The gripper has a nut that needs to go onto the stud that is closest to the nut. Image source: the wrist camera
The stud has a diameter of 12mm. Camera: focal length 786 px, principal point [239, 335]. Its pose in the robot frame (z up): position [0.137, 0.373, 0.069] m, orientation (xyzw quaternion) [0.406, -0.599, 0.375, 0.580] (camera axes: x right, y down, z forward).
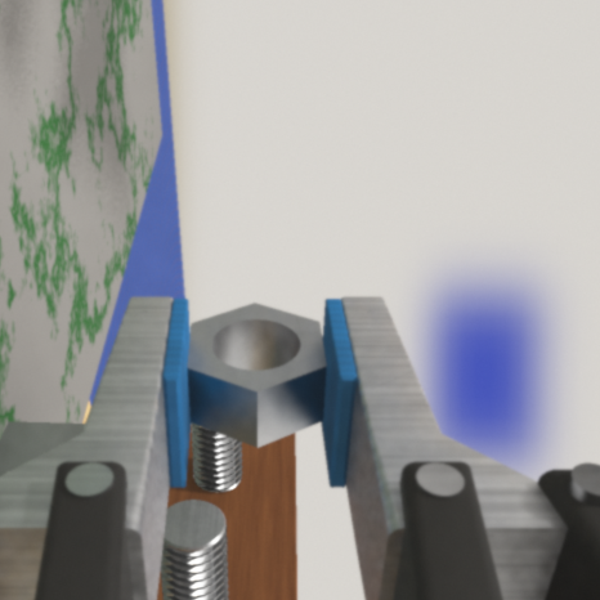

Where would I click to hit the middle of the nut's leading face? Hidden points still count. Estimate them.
[256, 399]

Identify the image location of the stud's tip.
[191, 522]

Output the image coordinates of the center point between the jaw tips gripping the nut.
[256, 351]

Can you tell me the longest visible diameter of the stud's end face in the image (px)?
69 px

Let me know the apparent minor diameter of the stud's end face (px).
50 px

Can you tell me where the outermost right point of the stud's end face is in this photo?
[226, 521]

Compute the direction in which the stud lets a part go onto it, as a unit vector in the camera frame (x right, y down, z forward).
[0.01, 0.85, 0.53]

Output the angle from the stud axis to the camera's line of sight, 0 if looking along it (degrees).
45°

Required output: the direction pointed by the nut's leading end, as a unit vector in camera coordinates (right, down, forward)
[0.01, 0.82, 0.57]

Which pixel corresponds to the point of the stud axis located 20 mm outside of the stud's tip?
[186, 428]

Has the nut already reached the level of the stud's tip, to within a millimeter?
no

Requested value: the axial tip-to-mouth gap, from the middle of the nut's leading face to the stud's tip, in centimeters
2.50 cm

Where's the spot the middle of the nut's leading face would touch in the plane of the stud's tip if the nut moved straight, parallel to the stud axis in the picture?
[255, 519]

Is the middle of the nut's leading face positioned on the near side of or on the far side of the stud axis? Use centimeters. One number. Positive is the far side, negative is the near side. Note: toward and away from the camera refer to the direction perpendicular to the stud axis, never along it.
0.03

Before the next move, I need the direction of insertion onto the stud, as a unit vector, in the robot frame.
[-0.99, -0.16, 0.00]

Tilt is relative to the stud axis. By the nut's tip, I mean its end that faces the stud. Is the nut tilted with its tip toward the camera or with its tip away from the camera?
It's tilted 3° with its tip away from the camera.

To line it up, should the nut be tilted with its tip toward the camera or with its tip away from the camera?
Tilt it 3° with its tip toward the camera.

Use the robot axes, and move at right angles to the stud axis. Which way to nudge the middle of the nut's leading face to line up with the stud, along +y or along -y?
+y

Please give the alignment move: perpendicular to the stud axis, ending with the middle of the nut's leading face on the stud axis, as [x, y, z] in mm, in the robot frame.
[-0.2, 1.2, -10.6]

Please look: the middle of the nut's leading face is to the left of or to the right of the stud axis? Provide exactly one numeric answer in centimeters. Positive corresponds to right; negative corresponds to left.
1.07

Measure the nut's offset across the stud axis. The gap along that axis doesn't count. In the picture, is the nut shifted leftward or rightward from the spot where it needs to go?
It's shifted rightward.

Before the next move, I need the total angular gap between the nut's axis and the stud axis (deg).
3°
